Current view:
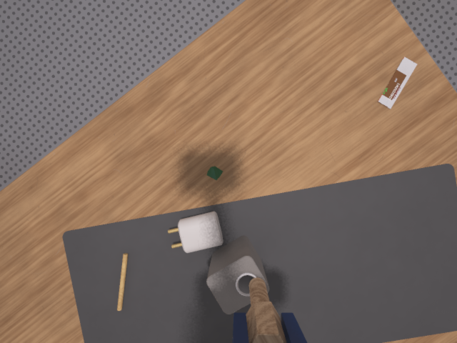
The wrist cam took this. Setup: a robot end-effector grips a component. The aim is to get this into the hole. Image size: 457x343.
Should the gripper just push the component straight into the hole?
No. Shift the component 10 mm left and 2 mm closer to the camera. Then guide it straight in.
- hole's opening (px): (247, 285)
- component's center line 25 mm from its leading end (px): (259, 301)
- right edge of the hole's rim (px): (256, 283)
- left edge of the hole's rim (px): (238, 286)
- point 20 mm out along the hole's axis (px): (248, 297)
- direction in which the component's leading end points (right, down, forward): [0.04, -0.02, 1.00]
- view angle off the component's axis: 29.1°
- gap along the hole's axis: 0 mm
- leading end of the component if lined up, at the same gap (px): (247, 285)
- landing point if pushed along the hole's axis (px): (257, 285)
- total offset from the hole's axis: 10 mm
